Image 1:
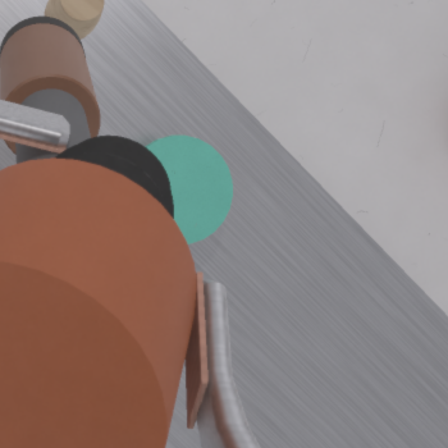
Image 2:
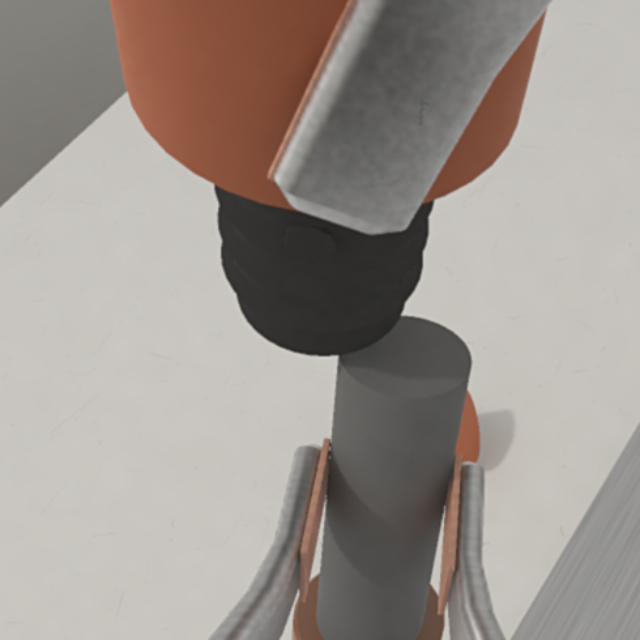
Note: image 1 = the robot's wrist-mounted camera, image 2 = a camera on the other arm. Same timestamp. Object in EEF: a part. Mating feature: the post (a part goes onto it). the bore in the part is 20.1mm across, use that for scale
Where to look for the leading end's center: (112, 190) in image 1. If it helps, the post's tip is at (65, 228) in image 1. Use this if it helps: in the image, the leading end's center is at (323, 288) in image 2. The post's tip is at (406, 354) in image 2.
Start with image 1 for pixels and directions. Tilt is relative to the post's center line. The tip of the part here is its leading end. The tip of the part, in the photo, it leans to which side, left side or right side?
right
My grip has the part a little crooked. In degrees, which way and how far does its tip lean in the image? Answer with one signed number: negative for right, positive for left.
-17°
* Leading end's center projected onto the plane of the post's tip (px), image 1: (110, 179)
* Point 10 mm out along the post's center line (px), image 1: (68, 253)
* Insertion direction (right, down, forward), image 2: [-0.18, 0.80, 0.57]
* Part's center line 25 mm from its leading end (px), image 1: (84, 245)
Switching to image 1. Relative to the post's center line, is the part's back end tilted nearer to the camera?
Yes
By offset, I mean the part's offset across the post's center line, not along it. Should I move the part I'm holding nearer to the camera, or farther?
I should move it farther.
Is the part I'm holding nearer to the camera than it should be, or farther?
It's nearer than it should be.
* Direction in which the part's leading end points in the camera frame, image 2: [-0.20, 0.58, 0.79]
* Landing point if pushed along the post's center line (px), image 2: (321, 317)
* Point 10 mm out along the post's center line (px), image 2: (414, 295)
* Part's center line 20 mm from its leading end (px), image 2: (327, 189)
